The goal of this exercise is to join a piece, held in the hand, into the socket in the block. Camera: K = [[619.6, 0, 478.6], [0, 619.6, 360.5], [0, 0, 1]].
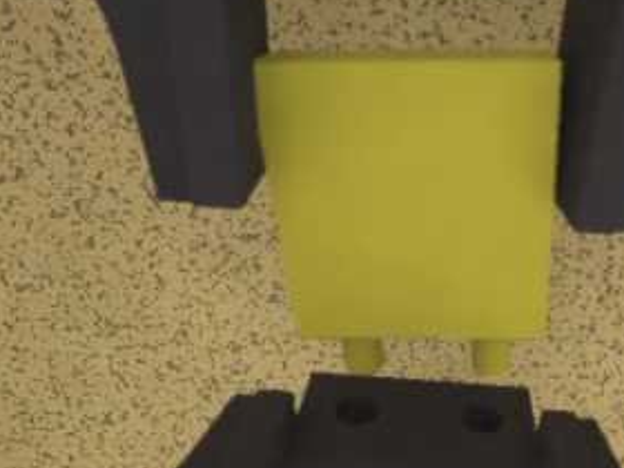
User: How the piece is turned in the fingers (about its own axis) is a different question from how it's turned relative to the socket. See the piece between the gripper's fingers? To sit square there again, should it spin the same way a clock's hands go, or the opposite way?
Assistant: It should spin the opposite way to a clock's hands, by 8°.
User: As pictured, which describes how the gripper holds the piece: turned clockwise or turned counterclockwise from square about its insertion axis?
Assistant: It's held turned clockwise from square.
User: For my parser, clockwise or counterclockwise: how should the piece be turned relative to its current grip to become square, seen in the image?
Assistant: counterclockwise
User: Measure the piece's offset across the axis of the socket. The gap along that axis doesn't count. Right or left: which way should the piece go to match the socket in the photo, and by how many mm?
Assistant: Left, 0.6 mm
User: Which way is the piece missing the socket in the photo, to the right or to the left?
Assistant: It's missing it to the right.
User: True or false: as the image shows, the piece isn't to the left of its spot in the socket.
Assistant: True
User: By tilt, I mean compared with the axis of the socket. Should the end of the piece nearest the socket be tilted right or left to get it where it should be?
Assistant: left
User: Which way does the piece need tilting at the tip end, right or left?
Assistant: Left
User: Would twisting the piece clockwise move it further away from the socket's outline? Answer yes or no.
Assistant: Yes
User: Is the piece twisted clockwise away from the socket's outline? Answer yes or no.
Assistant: Yes
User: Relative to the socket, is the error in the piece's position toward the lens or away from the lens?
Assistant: Away from the lens
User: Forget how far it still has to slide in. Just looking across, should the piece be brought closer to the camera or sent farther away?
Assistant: closer
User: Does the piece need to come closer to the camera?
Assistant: Yes.
